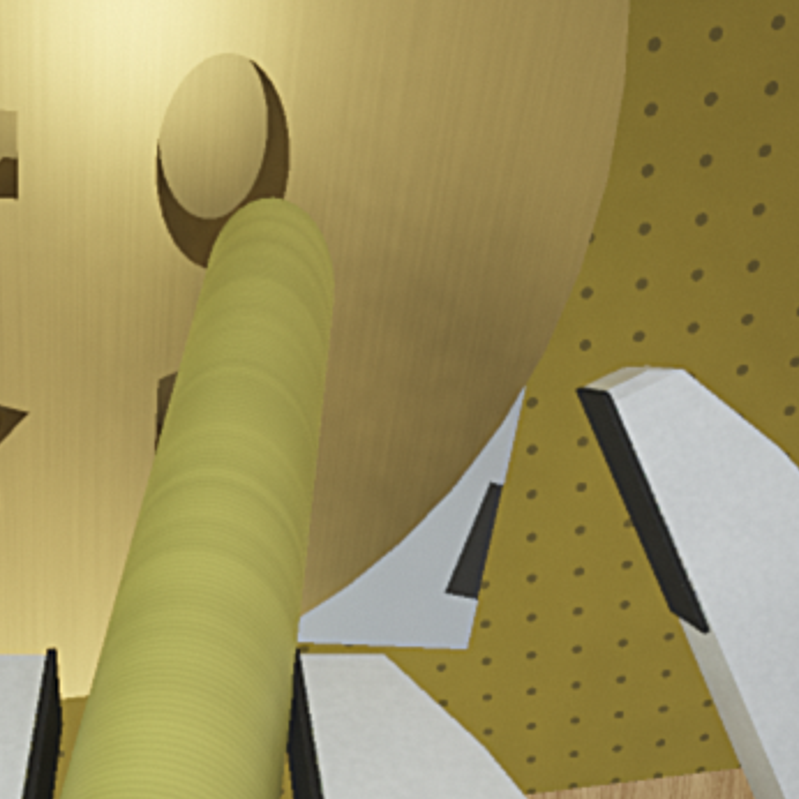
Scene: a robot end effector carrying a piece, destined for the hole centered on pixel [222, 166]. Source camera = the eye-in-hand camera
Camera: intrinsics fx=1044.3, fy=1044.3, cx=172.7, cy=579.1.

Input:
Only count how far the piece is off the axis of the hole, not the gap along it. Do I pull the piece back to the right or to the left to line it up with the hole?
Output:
left

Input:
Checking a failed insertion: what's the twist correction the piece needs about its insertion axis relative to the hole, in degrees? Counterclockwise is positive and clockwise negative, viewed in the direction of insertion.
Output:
-2.9°

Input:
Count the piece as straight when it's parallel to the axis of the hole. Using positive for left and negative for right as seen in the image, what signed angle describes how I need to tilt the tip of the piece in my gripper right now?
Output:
9.3°

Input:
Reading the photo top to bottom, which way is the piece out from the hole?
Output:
Toward the bottom

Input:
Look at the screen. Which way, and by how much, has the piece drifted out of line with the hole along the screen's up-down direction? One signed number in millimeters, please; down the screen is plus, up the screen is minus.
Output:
+13 mm

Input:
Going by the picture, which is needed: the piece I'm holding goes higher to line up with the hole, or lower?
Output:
higher

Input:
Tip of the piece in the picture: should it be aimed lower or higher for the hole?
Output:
lower

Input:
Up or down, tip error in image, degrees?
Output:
Up 16.1°

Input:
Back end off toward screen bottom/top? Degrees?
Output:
Toward screen bottom, 16.1°
